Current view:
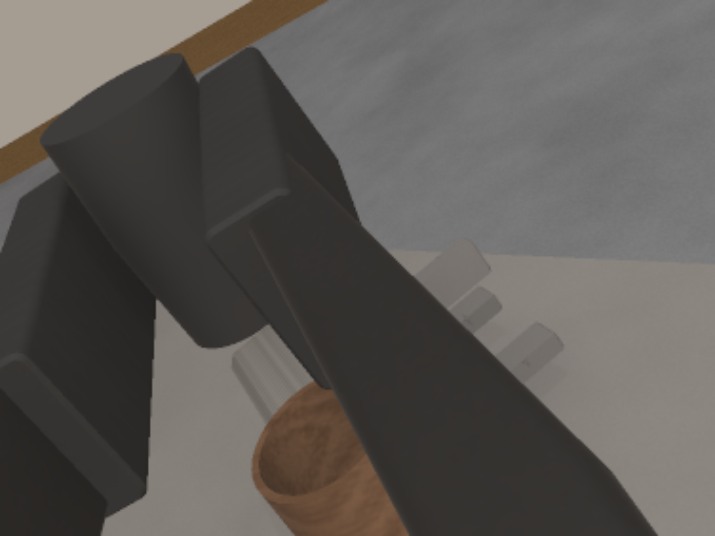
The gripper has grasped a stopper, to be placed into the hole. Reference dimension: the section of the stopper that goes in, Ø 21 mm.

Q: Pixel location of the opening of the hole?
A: (321, 431)

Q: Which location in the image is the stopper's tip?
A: (241, 308)

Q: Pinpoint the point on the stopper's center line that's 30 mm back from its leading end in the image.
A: (133, 133)

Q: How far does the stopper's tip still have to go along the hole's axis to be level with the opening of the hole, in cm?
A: 2.23 cm

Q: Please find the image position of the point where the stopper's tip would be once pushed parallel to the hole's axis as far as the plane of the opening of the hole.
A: (327, 420)

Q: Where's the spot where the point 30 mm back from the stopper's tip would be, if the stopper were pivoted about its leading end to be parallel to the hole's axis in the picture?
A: (116, 144)

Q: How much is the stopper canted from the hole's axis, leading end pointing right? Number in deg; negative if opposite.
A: -5

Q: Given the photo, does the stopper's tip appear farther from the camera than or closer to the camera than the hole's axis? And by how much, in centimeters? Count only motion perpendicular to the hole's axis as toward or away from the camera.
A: Farther, 0.10 cm

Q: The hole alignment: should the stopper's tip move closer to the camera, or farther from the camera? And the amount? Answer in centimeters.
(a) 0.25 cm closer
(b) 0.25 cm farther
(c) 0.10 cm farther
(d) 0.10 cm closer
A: d
